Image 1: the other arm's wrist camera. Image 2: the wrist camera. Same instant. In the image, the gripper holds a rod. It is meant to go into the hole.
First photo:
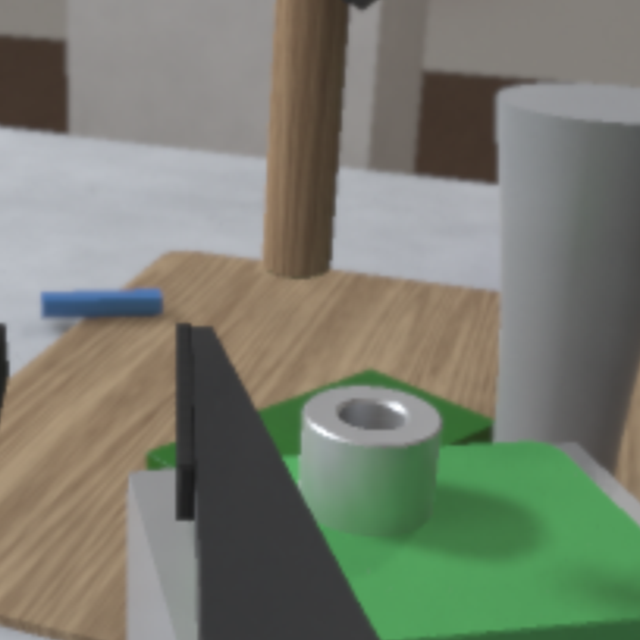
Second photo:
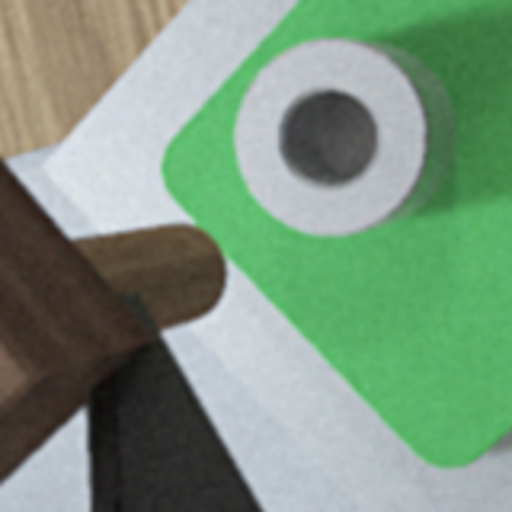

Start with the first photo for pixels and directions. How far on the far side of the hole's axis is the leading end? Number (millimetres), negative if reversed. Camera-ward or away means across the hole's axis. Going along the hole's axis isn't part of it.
-8.2

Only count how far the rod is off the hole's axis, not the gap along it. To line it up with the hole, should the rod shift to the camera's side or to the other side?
the other side

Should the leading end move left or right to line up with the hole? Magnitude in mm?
Right, 13.6 mm

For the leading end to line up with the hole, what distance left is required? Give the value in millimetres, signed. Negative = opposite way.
-13.6
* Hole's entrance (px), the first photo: (372, 413)
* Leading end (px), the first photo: (296, 269)
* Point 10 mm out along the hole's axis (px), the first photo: (377, 358)
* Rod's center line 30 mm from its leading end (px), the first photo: (308, 71)
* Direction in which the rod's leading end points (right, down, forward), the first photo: [-0.02, 0.94, 0.34]
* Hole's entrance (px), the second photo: (329, 137)
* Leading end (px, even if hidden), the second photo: (181, 272)
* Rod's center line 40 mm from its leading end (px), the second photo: (19, 310)
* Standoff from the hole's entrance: 27.1 mm
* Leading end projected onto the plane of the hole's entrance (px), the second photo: (257, 251)
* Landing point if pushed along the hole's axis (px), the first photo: (286, 428)

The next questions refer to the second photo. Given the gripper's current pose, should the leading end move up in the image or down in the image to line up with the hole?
Up

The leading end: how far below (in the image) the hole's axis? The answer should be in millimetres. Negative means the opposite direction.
11.6
